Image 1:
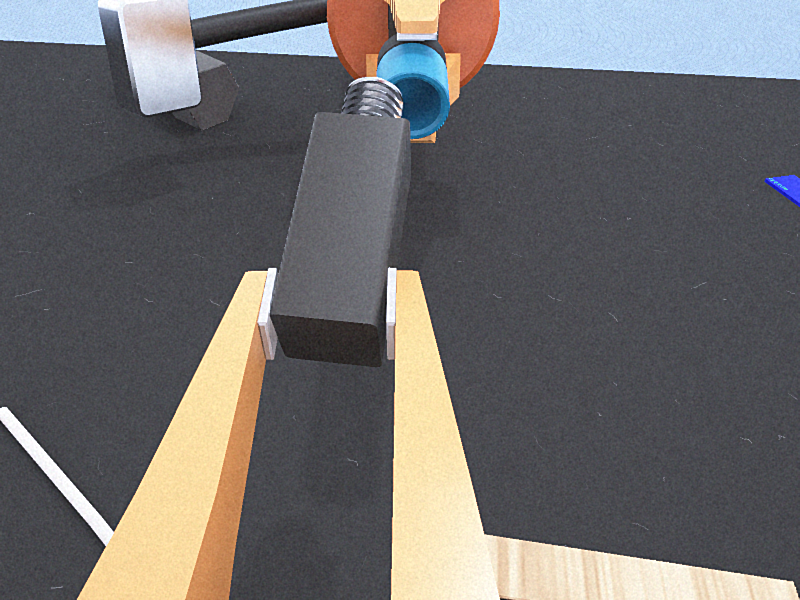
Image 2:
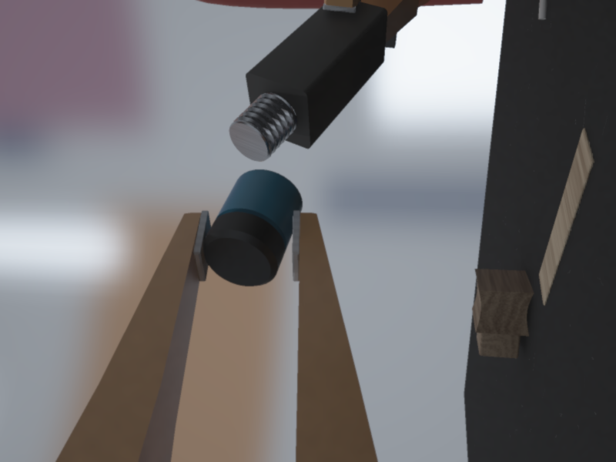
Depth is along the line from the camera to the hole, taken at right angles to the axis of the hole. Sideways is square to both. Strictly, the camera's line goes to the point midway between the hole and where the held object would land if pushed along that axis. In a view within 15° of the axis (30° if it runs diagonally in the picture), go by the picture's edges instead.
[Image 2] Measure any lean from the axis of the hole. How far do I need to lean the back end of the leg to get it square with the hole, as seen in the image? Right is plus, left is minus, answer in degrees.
-12.7°

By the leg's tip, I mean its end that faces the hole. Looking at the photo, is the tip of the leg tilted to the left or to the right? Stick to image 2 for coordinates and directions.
To the left.

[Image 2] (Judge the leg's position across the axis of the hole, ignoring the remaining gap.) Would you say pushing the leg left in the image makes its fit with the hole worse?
Yes

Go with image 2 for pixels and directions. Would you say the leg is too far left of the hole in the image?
Yes

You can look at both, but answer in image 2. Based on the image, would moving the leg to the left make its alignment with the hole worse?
Yes

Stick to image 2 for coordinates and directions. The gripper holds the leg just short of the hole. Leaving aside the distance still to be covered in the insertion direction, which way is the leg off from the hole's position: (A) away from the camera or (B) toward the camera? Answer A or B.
B

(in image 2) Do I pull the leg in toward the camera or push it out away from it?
Push it out away from the camera, 5.0 mm.

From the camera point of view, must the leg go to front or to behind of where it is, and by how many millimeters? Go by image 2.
To behind, 5.0 mm

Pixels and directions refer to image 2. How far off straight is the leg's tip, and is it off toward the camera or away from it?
14.1°, away from the camera
